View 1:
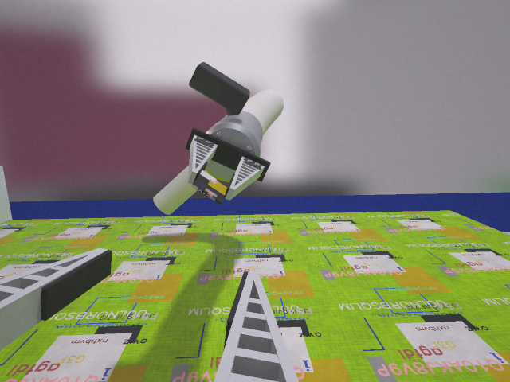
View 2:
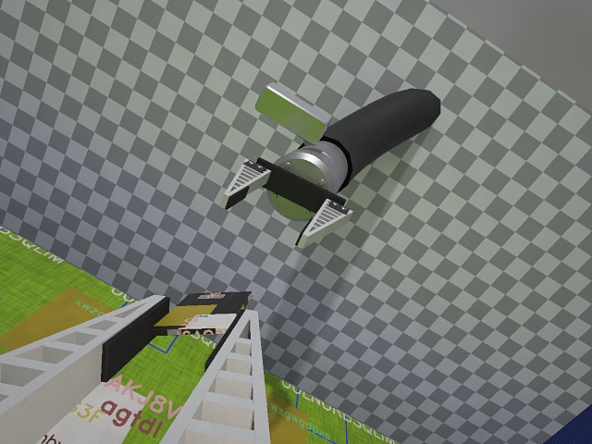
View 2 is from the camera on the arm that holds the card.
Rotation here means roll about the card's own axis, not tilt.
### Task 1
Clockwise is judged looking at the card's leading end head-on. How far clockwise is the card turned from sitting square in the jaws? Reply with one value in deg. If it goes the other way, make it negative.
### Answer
11
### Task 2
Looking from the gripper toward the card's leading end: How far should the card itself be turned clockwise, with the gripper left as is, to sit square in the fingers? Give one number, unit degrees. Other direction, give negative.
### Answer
11
